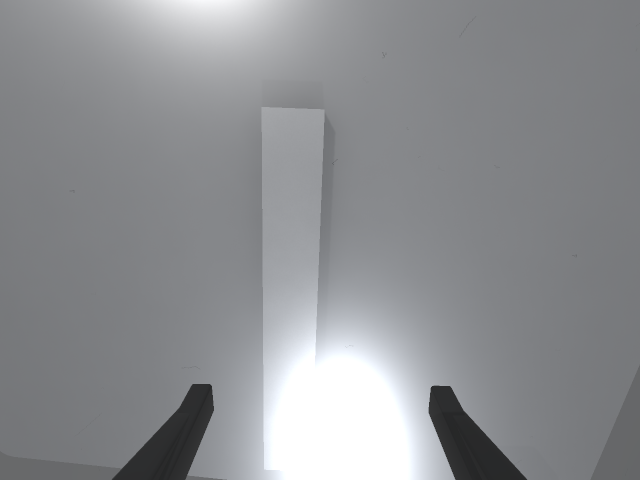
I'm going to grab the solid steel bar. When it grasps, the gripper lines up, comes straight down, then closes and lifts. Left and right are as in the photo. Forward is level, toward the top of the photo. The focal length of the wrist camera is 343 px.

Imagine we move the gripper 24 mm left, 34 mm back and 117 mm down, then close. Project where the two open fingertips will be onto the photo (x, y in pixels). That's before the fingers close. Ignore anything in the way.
[236, 313] and [331, 313]

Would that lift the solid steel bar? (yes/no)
yes

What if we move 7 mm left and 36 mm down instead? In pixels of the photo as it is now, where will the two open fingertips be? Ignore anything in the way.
[224, 331] and [383, 332]

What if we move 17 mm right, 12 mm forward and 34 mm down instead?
[283, 305] and [449, 306]

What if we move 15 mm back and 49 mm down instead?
[251, 347] and [392, 348]

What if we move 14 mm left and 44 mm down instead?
[212, 321] and [362, 322]

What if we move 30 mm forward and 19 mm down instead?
[224, 275] and [418, 276]

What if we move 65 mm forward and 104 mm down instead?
[264, 154] and [379, 154]
